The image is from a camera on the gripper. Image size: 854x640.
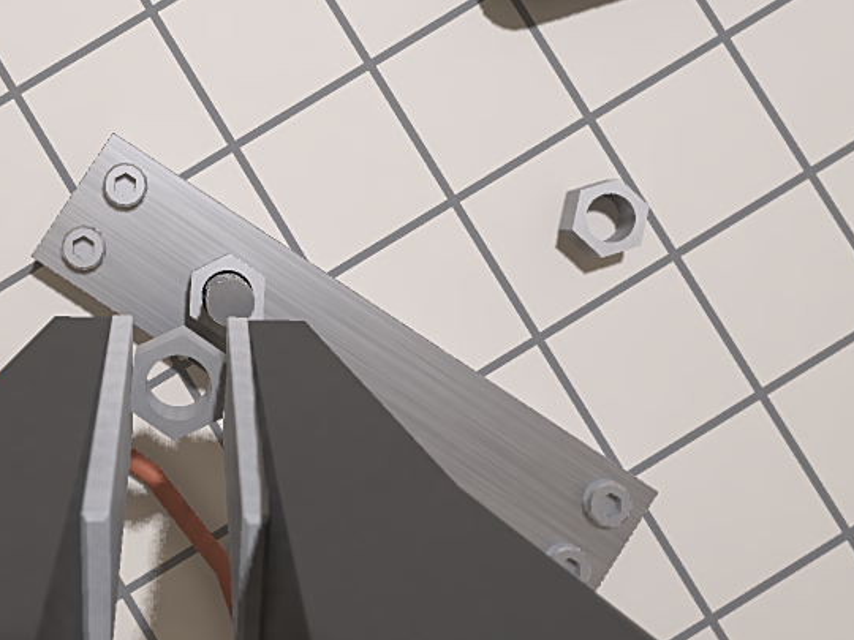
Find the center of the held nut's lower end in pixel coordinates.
x=178, y=375

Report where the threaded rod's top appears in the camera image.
x=231, y=303

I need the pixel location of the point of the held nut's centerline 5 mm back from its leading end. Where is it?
x=178, y=387

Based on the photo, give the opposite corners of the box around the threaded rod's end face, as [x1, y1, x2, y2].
[207, 279, 255, 327]

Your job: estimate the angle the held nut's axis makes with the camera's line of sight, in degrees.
14.3 deg

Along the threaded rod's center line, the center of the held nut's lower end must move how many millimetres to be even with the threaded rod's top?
Unclear from nearly end-on: about 4 to 17 mm. A look from the side would help.

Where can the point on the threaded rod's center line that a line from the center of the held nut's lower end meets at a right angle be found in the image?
x=235, y=312

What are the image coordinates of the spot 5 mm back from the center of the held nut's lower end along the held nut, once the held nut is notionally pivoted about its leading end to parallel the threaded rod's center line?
x=178, y=383

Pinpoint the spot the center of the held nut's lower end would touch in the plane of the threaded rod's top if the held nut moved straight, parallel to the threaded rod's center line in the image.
x=179, y=359

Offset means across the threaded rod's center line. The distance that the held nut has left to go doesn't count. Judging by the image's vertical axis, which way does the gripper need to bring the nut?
Up

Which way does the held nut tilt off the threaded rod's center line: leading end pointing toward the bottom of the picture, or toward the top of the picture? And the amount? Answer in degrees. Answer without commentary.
up, 5.3 deg

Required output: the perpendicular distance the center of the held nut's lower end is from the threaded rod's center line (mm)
9.1 mm
